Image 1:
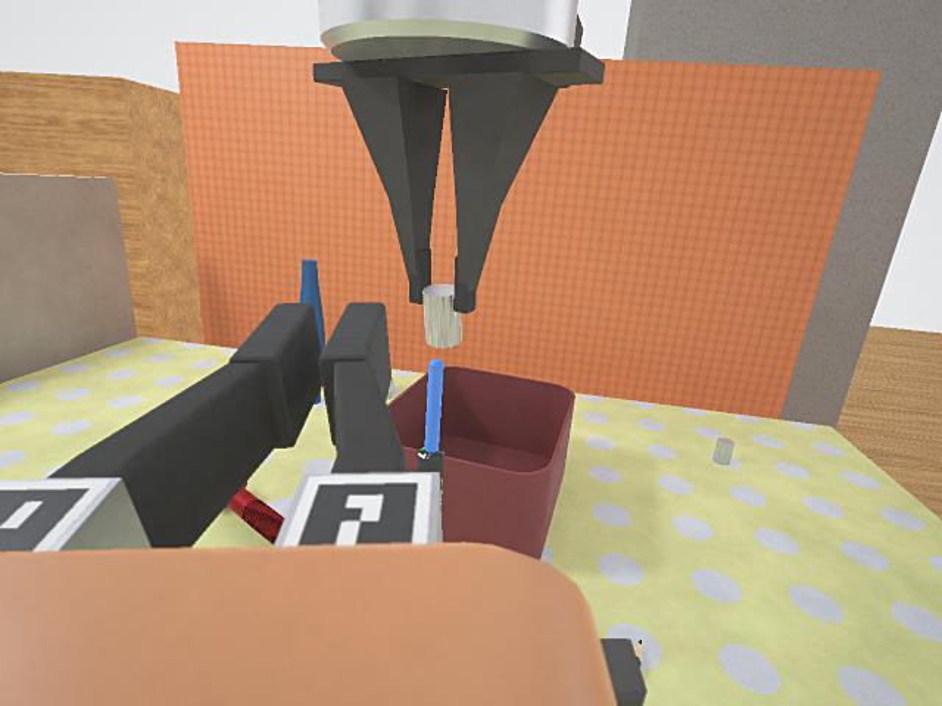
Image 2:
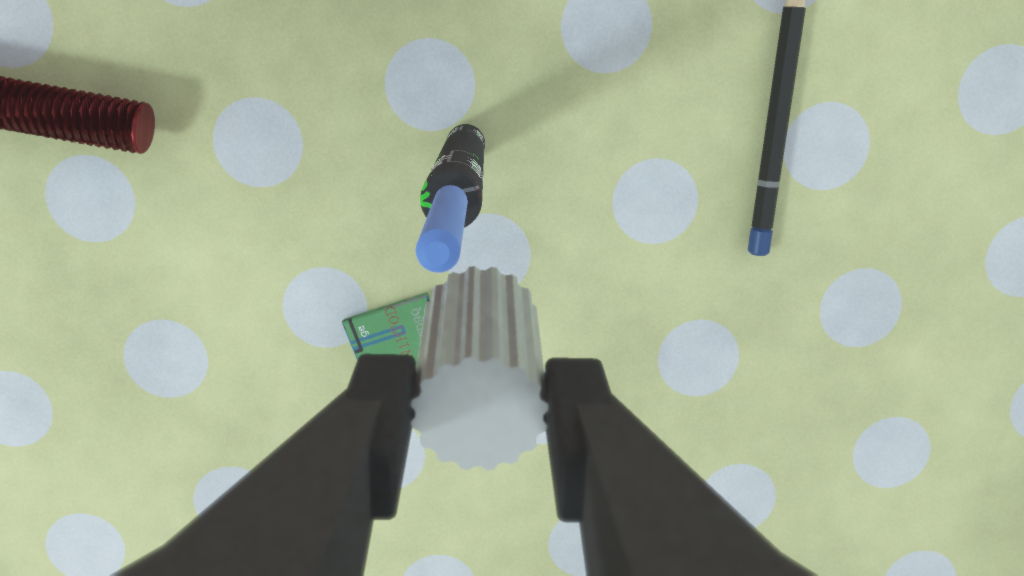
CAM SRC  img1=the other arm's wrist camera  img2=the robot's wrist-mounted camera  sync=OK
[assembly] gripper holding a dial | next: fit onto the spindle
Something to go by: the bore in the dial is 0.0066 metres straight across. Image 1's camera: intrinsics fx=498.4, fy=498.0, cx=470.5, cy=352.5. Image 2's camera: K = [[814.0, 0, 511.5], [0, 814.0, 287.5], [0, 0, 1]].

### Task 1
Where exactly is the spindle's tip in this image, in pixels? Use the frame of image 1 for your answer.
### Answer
(436, 360)

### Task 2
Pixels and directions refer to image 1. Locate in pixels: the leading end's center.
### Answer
(443, 340)

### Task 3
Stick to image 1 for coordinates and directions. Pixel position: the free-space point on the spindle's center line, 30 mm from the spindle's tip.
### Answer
(440, 291)

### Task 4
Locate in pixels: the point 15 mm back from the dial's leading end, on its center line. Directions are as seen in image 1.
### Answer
(442, 305)

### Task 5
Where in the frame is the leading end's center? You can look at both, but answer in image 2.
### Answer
(480, 316)

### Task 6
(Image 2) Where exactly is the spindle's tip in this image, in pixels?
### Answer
(437, 253)

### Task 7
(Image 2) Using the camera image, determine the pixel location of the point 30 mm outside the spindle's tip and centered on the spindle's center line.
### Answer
(420, 319)

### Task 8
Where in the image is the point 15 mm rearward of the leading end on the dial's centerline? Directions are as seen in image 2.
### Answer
(480, 381)

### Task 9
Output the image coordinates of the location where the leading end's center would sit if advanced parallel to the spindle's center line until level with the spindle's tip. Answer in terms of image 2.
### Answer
(481, 291)

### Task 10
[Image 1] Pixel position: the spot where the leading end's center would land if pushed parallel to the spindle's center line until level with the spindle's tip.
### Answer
(442, 367)

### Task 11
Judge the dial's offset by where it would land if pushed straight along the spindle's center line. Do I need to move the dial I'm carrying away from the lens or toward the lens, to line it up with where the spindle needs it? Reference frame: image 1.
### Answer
I need to move it away from the lens.

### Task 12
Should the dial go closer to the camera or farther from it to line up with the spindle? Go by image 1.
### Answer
Farther

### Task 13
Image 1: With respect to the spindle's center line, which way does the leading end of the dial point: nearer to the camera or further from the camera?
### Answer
further

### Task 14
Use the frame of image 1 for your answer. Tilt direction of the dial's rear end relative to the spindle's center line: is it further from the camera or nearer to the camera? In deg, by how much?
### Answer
9° nearer

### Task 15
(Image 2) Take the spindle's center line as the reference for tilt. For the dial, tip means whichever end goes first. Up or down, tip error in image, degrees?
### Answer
Up 11°

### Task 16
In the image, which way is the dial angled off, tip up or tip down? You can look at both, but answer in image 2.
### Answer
Tip up
